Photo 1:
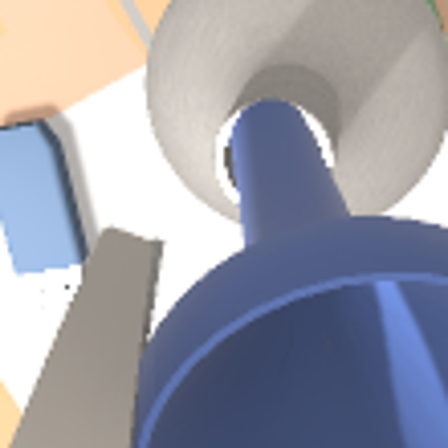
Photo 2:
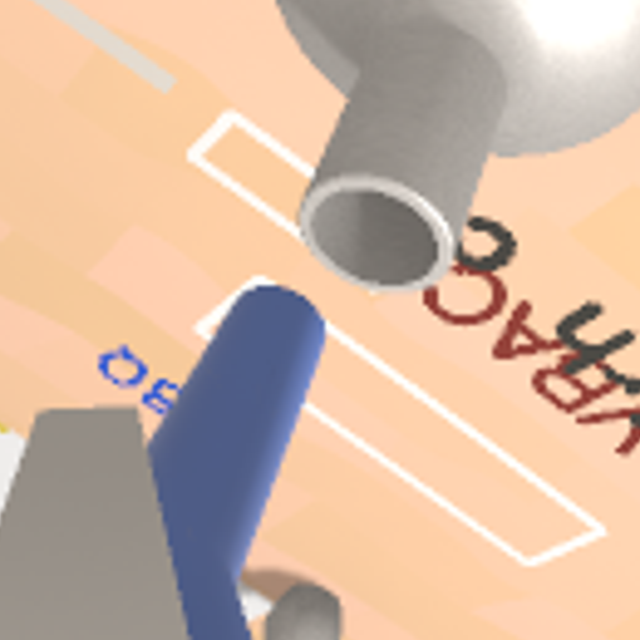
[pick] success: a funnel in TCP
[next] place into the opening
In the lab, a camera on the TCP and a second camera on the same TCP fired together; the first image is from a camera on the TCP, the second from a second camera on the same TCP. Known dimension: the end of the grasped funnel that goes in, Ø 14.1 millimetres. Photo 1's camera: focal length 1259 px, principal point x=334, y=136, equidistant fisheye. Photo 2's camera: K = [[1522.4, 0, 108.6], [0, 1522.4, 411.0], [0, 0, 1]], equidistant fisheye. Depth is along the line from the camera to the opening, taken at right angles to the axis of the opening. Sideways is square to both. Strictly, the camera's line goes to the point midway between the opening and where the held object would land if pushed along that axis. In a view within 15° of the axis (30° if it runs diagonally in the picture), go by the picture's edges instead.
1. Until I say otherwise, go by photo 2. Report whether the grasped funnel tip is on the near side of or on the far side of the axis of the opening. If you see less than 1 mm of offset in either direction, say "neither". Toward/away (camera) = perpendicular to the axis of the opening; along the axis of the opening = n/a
far side

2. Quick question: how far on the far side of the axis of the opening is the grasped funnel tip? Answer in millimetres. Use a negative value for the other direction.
4.0

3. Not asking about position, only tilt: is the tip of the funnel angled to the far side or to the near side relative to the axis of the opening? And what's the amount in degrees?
far side, 15 deg

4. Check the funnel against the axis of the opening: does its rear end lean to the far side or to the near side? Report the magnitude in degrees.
near side, 15 deg
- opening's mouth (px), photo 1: x=272, y=159
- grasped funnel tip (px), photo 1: x=270, y=136
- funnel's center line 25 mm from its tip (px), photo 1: x=293, y=217
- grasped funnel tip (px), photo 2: x=277, y=328
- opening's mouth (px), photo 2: x=374, y=238
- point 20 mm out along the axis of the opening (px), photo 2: x=322, y=367
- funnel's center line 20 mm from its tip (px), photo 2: x=225, y=435
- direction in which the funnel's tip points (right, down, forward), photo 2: [0.35, -0.59, 0.73]
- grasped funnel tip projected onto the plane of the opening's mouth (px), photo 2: x=316, y=238
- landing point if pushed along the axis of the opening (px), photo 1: x=279, y=113
